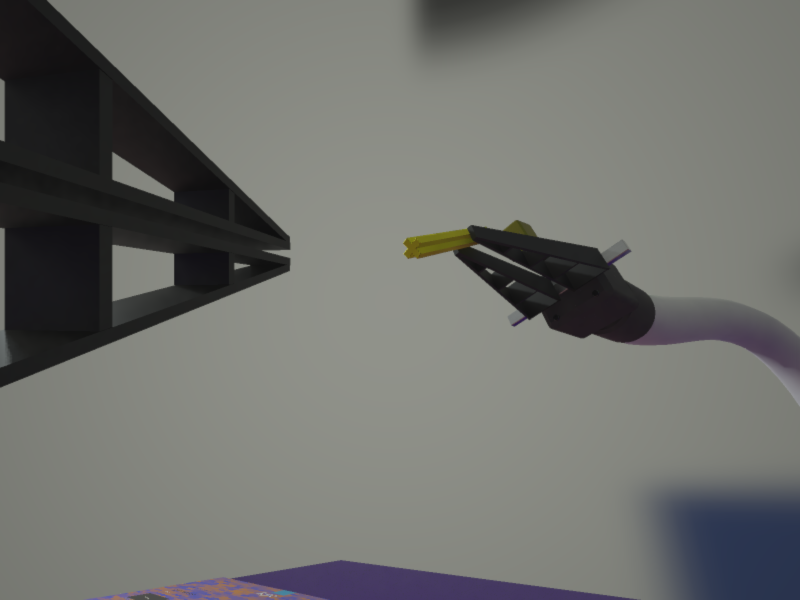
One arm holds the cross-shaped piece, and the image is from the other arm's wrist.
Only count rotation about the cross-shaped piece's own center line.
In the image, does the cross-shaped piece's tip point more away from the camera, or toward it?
Toward
